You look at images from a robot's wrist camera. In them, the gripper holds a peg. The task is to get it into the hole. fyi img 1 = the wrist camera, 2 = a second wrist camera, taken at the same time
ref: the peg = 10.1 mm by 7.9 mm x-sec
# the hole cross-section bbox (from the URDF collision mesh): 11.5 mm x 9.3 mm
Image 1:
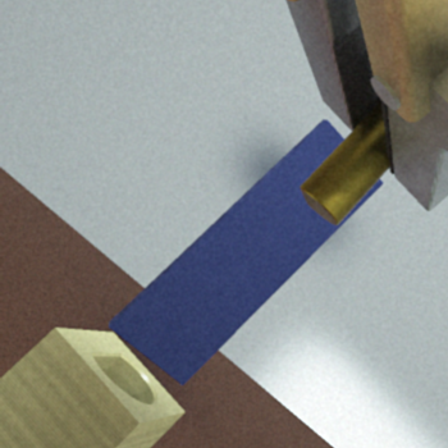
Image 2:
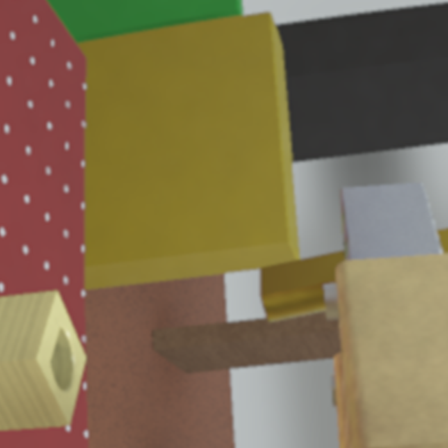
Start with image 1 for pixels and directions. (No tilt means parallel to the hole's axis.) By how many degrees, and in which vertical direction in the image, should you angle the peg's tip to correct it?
3° up
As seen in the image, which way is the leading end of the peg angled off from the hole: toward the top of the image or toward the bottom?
bottom
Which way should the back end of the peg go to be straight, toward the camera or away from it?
Toward the camera, by 5°.
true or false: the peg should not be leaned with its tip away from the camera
false
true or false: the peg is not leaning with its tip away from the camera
true
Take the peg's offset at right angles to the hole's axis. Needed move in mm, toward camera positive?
10 mm
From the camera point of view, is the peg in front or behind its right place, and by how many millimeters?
Behind, 10 mm
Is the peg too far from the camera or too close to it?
Too far from the camera, by 10 mm.
